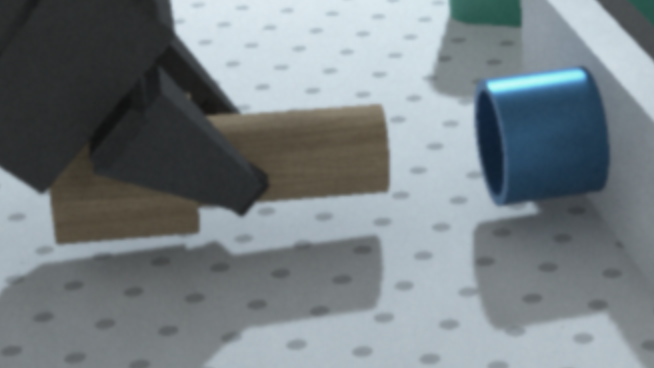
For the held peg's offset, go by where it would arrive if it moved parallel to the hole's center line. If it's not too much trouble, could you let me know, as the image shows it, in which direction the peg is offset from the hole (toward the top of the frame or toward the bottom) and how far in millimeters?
Toward the top of the frame, 3 mm
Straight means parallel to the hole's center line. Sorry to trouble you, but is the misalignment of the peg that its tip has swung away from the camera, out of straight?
No
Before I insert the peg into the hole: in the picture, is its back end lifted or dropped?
Lifted
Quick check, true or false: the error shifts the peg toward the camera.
False
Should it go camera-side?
Yes.
